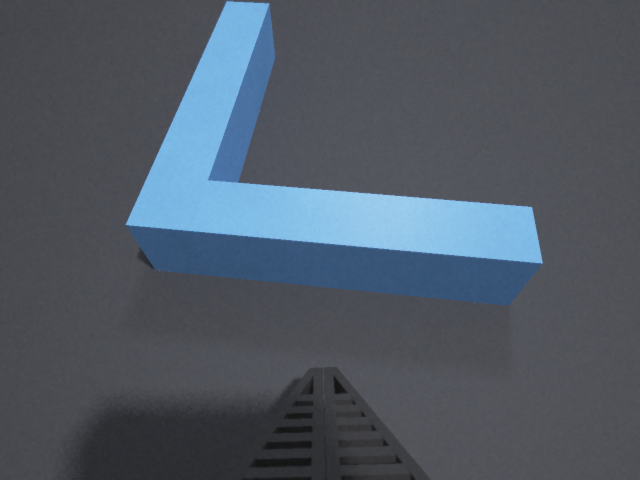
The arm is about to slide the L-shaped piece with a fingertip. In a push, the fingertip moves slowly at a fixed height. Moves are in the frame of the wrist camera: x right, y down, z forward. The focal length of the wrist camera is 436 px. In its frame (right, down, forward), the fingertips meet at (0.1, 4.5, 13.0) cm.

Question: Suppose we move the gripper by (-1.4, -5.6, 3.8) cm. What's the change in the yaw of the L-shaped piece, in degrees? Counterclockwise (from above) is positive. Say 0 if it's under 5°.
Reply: 0
